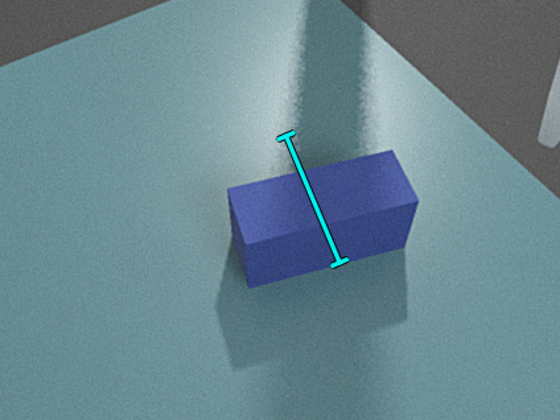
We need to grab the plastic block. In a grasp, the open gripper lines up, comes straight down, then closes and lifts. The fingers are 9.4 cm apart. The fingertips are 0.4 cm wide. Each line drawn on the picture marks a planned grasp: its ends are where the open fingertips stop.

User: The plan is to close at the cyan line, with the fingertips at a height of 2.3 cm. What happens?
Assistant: It's held firmly, and lifts cleanly.
